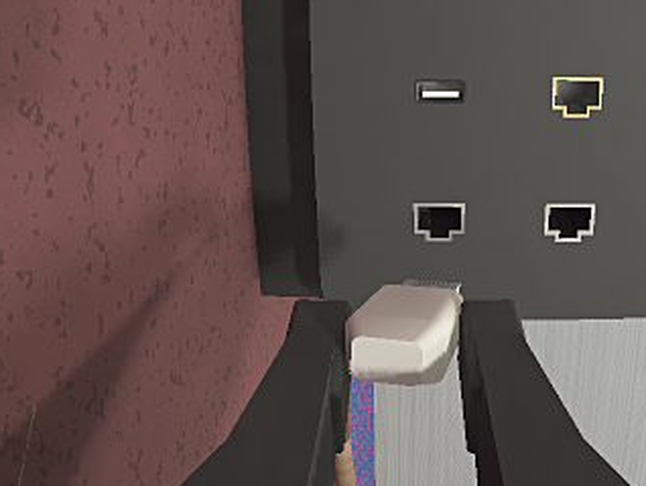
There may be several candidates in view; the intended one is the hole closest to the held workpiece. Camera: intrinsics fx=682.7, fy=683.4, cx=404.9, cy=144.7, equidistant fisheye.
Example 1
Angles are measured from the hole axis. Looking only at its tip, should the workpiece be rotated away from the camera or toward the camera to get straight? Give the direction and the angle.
Toward the camera, 13.0°

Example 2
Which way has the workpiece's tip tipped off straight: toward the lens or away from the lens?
Away from the lens, by 13.0°.

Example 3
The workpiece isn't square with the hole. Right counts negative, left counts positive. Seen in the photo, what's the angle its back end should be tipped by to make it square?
-8.8°

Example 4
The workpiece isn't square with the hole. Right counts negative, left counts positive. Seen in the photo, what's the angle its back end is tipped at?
8.8°

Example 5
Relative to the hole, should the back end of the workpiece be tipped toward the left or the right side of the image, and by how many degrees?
Toward the right side, 8.8 degrees
